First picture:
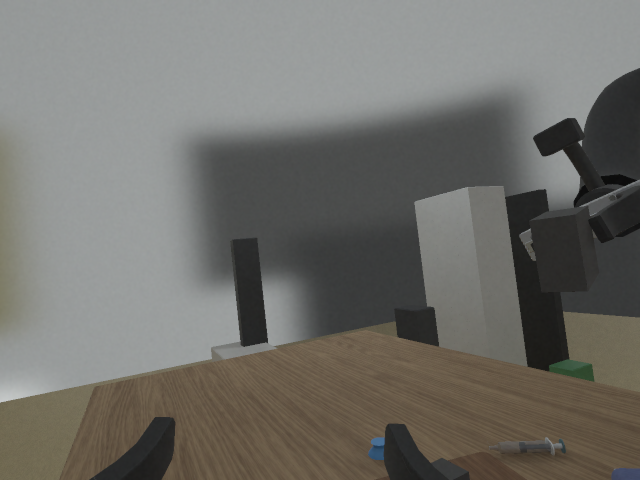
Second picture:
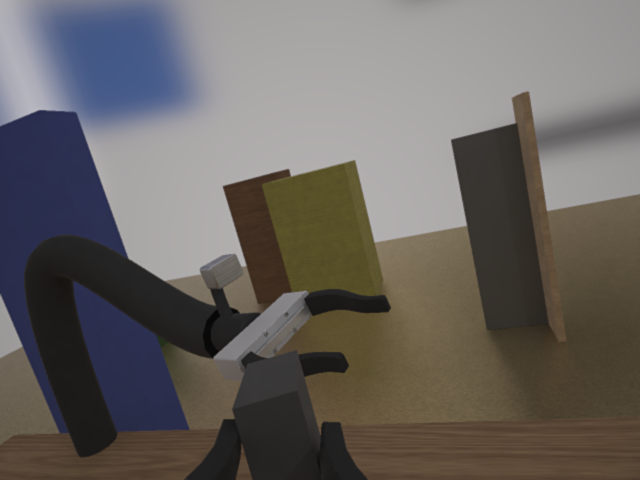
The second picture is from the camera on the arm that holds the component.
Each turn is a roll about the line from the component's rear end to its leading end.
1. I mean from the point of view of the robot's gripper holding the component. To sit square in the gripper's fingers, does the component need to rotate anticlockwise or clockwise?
Clockwise
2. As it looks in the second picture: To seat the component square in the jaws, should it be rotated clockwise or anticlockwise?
Clockwise
